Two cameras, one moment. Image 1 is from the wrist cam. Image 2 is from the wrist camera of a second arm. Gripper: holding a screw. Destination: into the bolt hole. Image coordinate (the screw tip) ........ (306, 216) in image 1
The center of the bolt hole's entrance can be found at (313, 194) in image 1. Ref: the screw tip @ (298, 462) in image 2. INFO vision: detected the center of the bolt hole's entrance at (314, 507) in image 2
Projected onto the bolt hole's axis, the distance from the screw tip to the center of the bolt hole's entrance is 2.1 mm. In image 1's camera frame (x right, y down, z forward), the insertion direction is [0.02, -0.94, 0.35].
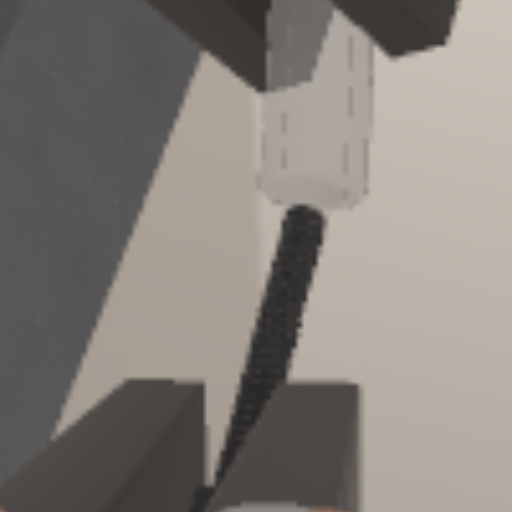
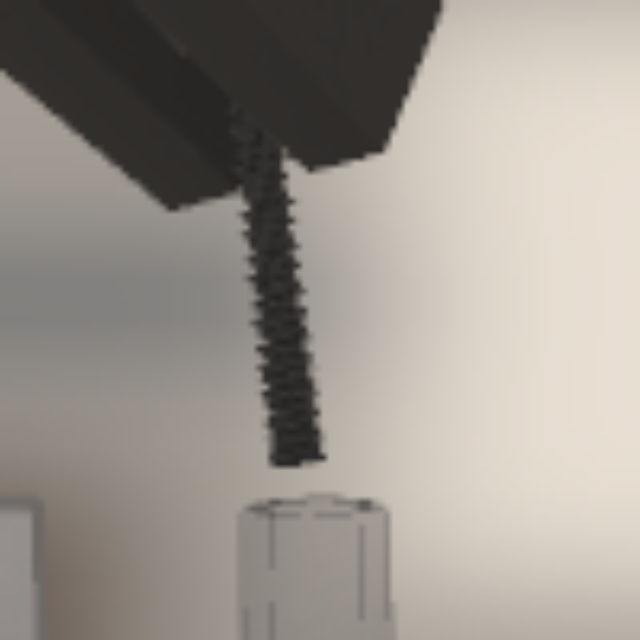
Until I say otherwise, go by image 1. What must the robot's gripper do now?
Tilt the screw's back end 9° to the right and 14° away from the viewer, pivoting on its tip. Shift the screw 1.2 mm away from the viewer. Then guide it straight in.
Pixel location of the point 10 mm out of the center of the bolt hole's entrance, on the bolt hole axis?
(305, 332)
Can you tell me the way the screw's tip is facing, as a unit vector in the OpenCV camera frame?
[0.15, -0.80, 0.58]
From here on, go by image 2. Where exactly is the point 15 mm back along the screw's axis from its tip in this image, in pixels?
(261, 161)
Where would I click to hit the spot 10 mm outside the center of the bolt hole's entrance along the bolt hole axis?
(309, 313)
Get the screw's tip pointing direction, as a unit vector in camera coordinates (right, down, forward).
[0.10, 0.98, 0.16]
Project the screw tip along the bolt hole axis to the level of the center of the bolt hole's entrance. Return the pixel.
(299, 504)
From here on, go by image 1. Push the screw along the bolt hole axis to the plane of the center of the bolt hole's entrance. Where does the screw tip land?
(307, 187)
